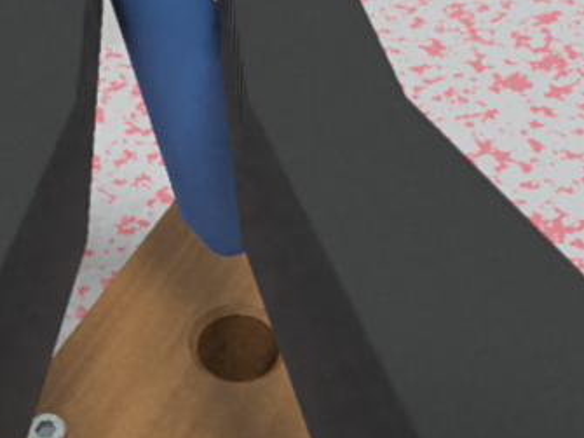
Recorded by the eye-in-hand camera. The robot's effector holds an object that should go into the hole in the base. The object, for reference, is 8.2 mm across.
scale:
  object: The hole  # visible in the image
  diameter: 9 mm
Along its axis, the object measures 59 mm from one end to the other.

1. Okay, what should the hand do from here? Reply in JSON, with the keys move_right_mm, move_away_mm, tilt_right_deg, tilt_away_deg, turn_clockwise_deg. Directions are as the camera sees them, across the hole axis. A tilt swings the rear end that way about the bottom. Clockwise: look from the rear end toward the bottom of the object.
{"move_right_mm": -0.3, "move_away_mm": 2.0, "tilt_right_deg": 8, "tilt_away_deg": 1, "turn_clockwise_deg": 0}
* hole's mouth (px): (237, 341)
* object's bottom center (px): (232, 236)
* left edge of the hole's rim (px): (196, 343)
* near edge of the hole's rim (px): (240, 376)
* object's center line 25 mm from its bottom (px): (171, 30)
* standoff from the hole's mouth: 1.79 cm
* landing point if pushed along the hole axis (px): (241, 356)
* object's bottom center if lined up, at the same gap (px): (228, 222)
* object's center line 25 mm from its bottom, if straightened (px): (215, 21)
